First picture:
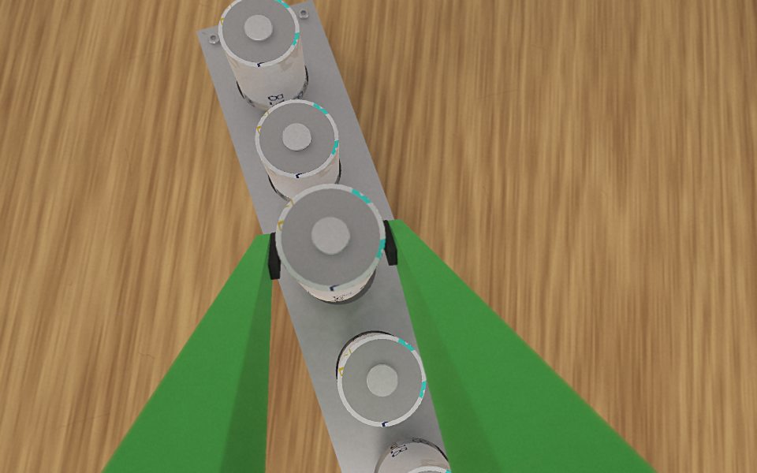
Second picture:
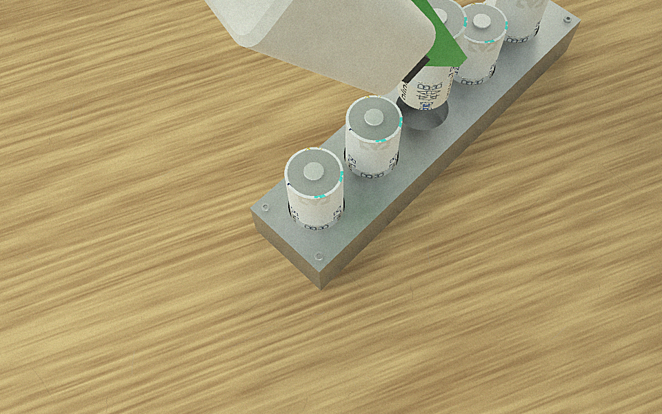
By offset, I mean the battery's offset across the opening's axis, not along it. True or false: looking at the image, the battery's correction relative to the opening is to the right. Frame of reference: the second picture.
True
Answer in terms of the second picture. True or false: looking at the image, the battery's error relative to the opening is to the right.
False
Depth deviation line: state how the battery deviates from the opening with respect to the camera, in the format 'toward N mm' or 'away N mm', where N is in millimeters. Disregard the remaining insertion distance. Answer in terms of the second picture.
away 1.0 mm
